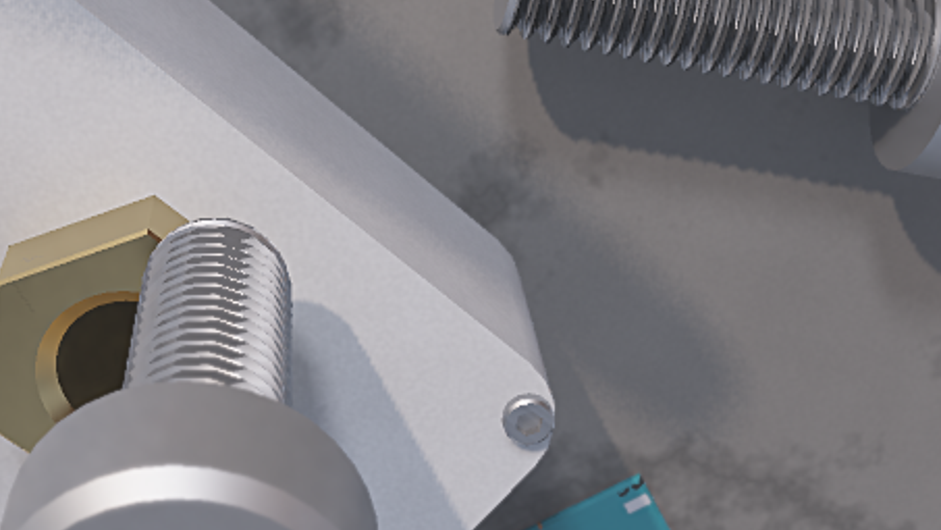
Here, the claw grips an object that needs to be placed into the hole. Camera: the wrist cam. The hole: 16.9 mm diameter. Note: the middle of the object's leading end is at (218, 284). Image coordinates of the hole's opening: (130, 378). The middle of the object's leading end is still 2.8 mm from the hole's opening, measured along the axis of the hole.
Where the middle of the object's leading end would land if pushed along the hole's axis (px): (219, 274)
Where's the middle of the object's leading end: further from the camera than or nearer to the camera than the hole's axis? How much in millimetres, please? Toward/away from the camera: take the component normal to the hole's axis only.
Nearer, 14.2 mm
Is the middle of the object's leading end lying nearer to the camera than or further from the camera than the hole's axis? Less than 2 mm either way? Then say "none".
Nearer
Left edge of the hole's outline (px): (54, 365)
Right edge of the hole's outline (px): (206, 390)
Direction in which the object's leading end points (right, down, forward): [-0.10, -0.55, 0.83]
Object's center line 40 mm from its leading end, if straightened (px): (201, 463)
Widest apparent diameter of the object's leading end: 137 px
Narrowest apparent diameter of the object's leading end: 124 px
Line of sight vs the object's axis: 24°
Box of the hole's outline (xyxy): [53, 308, 207, 444]
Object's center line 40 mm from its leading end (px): (201, 466)
